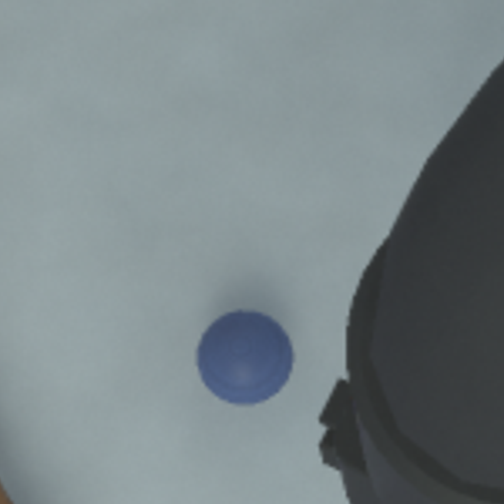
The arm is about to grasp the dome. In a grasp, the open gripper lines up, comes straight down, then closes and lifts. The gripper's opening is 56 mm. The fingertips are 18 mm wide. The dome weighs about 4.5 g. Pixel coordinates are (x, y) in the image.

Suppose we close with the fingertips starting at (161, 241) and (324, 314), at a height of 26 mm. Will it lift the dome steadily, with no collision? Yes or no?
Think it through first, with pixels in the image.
Way in: clear.
Between the pads: nothing. They close 13 mm short of it.
Answer: No
